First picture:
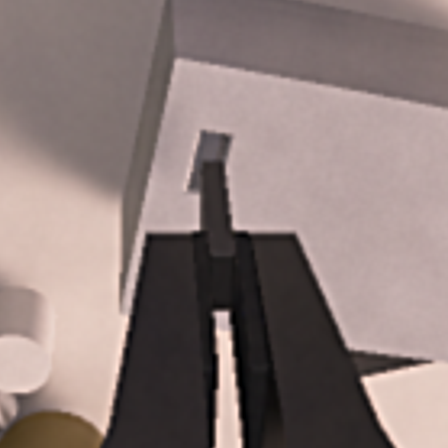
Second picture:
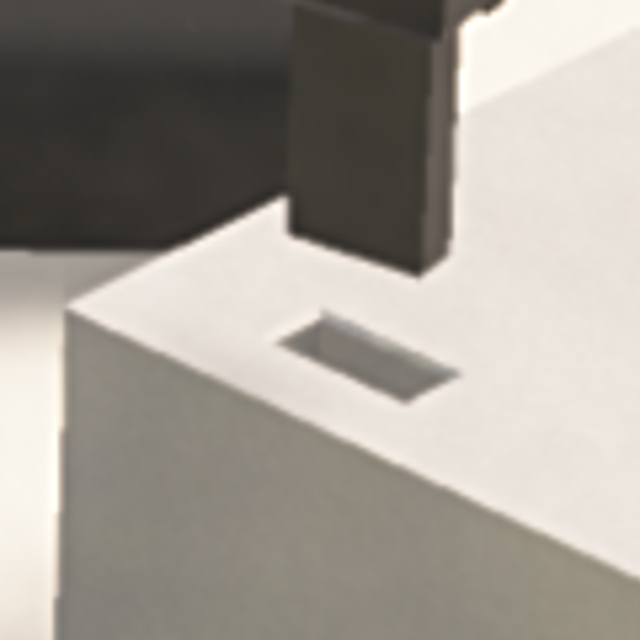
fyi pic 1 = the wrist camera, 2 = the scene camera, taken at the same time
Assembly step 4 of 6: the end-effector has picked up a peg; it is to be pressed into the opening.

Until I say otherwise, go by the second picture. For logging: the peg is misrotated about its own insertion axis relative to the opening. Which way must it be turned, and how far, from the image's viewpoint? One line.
clockwise 10.6 degrees
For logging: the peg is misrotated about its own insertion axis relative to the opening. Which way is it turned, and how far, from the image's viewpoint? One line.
counterclockwise 10.6 degrees
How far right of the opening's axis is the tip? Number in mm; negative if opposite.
0.1
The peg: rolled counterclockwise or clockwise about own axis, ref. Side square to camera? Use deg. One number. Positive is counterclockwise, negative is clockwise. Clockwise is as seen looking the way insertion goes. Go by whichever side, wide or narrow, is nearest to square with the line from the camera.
-28.8
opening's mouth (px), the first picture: (208, 163)
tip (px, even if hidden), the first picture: (211, 186)
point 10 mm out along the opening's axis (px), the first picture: (211, 194)
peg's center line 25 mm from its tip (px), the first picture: (220, 274)
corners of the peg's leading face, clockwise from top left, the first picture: (203, 161), (220, 161), (218, 211), (202, 211)
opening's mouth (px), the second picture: (361, 355)
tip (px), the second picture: (367, 251)
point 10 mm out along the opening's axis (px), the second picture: (367, 219)
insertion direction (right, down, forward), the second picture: [0.00, 0.94, 0.34]
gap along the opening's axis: 7.6 mm
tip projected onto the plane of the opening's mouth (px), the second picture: (362, 354)
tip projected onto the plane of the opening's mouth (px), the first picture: (209, 163)
